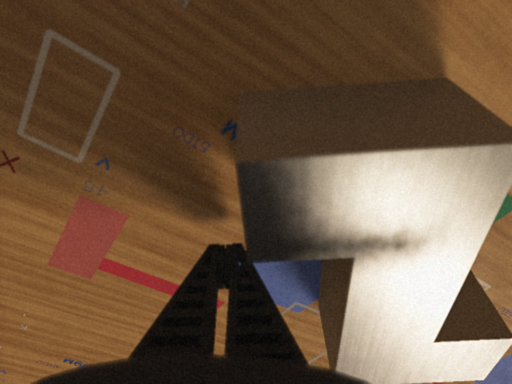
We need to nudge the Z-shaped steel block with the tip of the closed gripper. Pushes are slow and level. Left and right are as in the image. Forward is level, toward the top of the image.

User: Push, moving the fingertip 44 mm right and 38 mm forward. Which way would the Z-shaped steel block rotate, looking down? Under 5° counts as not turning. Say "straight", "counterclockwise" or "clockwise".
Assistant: clockwise

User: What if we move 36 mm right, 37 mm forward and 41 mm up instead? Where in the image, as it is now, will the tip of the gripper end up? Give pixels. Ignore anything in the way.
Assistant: [413, 275]

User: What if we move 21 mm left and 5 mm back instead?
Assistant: [165, 259]
